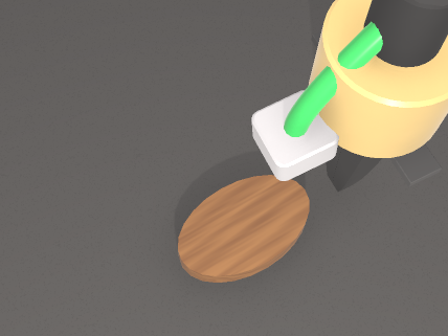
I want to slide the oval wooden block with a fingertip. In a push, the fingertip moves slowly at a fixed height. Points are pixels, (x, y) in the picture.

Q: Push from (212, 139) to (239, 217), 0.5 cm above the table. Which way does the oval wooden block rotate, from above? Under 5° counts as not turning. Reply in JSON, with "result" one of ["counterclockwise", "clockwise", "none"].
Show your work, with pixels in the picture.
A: In the picture, it goes mostly down.
The center of mass is at (244, 228).
The push's line passes through the center of mass.
Pushing down, through the center of mass, slides it with almost no turn.
Answer: {"result": "none"}
